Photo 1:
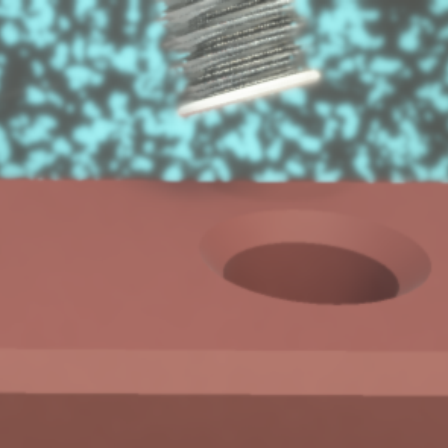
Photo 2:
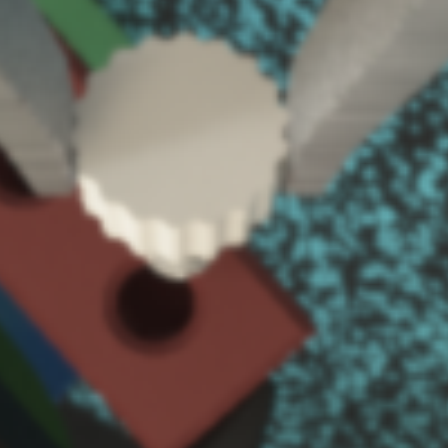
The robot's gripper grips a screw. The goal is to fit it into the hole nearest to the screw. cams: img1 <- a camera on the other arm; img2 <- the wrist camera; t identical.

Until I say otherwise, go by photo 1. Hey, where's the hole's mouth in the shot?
(313, 253)

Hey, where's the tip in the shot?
(248, 100)

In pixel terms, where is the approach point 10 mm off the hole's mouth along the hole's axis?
(331, 124)

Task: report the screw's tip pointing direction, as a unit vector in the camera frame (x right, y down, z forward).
[0.26, 0.94, 0.24]

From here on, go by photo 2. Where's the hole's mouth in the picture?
(154, 303)

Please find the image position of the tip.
(180, 243)

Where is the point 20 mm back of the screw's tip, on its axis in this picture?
(180, 190)

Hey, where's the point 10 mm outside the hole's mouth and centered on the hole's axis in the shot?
(148, 308)

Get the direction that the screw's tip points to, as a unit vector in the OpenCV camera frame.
[0.00, 0.38, 0.93]

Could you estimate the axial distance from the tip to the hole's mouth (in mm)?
8.5

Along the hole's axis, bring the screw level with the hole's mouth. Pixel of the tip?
(183, 242)

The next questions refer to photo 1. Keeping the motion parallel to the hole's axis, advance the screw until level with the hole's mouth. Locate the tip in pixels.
(238, 201)

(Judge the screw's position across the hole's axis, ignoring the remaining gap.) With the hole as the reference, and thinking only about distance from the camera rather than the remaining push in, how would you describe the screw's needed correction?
Closer to the camera

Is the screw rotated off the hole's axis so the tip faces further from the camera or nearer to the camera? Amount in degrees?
16° nearer

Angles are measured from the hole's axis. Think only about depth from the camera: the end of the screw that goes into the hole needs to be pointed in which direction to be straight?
Away from the camera

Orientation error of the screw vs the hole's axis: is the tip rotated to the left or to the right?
right

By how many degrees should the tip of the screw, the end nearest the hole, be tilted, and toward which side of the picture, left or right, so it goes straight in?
19° to the left
